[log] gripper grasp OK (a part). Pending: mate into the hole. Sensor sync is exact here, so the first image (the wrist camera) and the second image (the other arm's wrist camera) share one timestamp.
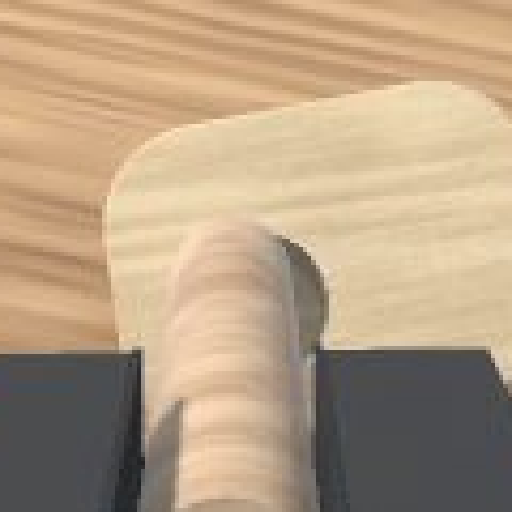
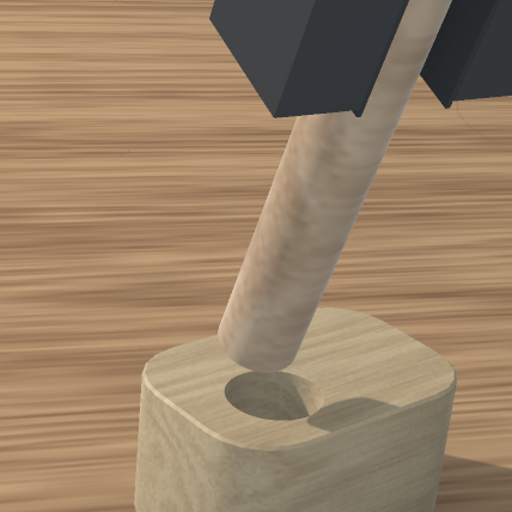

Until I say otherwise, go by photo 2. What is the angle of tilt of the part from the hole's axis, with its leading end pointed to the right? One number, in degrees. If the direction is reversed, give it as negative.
-11.6
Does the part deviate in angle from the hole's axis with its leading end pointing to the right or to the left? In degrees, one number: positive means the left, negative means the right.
11.6
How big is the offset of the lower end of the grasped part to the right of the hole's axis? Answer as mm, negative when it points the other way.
-3.5
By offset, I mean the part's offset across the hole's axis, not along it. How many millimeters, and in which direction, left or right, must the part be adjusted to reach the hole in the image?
3.5 mm, right
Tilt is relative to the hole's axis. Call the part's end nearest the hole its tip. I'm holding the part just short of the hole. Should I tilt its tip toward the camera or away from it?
Toward the camera.
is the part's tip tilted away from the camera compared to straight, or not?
yes
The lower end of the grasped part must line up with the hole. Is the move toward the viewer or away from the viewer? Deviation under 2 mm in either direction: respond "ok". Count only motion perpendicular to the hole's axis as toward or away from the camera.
ok
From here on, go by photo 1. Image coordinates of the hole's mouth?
(258, 304)
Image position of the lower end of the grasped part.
(231, 276)
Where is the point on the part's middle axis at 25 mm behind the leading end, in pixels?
(231, 348)
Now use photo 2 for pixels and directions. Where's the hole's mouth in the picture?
(274, 394)
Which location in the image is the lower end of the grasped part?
(257, 341)
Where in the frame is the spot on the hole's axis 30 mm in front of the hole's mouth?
(292, 224)
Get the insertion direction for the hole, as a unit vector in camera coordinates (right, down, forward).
[-0.08, 0.89, 0.45]
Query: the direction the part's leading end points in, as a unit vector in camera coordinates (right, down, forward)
[-0.26, 0.66, 0.70]
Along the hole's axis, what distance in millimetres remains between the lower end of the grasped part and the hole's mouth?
9.3 mm
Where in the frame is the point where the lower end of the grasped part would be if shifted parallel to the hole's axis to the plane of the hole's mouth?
(252, 391)
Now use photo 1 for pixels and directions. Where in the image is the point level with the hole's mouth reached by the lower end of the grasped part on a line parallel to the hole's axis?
(232, 286)
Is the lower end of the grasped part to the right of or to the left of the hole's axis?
left
